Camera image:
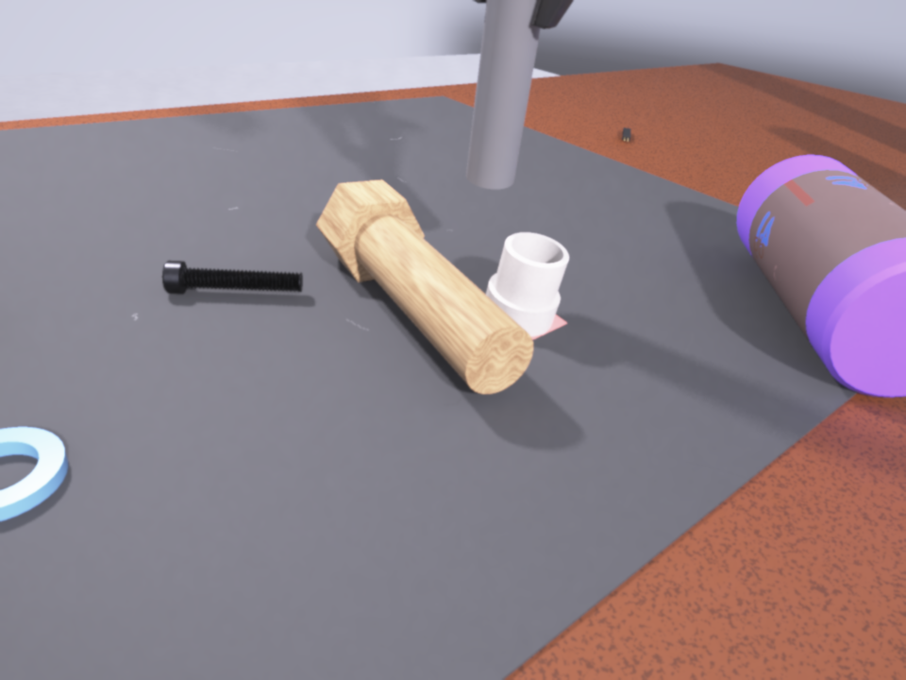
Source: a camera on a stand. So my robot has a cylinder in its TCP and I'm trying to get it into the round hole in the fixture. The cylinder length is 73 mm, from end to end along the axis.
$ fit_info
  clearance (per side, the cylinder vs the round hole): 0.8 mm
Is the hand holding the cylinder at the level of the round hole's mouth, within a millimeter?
No
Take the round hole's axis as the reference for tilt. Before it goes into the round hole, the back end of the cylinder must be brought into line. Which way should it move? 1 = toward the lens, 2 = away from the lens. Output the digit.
2
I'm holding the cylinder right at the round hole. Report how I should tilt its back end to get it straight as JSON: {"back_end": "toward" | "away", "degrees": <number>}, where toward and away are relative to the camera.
{"back_end": "away", "degrees": 3}
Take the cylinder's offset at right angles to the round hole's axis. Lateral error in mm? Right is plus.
-23.7 mm
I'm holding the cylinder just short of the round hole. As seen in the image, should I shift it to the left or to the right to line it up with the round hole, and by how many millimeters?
To the right, 23.7 mm
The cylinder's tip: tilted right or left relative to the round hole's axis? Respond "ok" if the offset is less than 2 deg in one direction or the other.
Right
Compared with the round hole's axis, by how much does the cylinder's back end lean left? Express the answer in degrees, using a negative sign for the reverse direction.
4
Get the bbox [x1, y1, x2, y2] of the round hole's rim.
[510, 234, 563, 263]
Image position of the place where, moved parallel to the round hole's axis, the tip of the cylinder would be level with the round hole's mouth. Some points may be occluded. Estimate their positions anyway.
[482, 209]
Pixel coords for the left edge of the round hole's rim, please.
[511, 241]
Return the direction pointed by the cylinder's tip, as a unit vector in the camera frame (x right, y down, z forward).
[-0.10, 0.76, 0.64]
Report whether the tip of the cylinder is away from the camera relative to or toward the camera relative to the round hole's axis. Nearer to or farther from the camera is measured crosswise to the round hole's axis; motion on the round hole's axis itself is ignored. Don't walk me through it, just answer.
Away
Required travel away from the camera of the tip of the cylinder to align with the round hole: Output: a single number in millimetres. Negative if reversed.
-20.2
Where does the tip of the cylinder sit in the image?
[490, 177]
